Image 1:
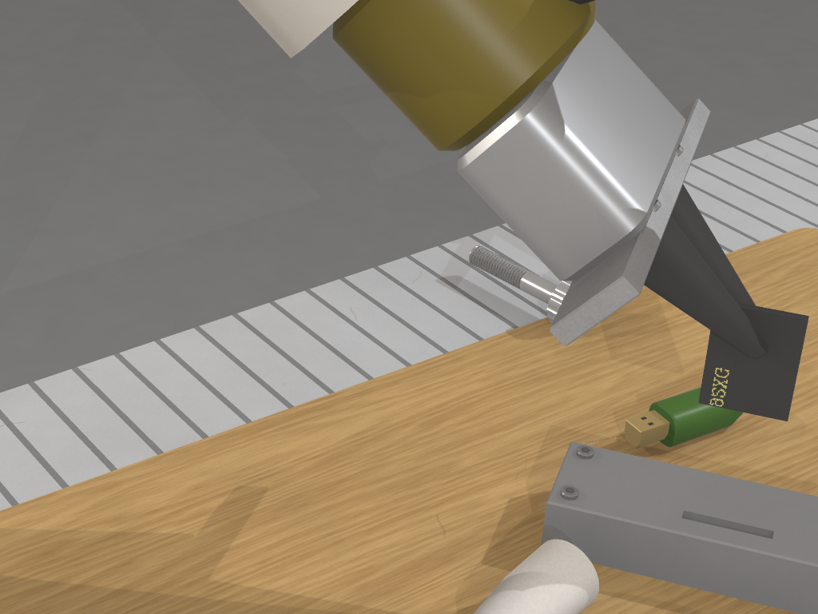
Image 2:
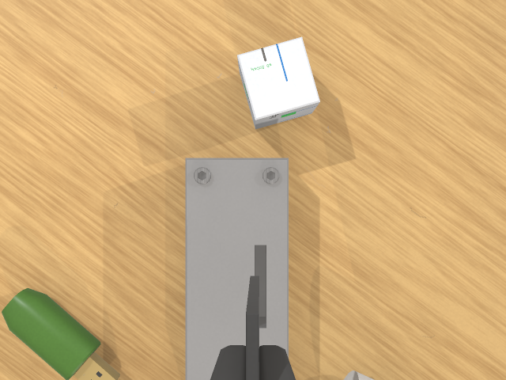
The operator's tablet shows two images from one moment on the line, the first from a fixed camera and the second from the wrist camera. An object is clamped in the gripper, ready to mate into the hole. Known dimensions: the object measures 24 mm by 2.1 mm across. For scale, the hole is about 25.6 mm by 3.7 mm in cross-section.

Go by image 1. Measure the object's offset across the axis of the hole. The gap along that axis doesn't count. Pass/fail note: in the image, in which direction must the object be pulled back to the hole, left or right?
Right
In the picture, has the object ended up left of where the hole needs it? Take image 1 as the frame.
Yes
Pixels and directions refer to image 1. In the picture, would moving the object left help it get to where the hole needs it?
No
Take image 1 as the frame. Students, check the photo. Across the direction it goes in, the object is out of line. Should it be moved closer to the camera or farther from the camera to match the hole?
Closer
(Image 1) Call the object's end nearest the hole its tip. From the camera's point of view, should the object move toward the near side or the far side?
Toward the near side.
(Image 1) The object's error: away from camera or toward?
Away from the camera.
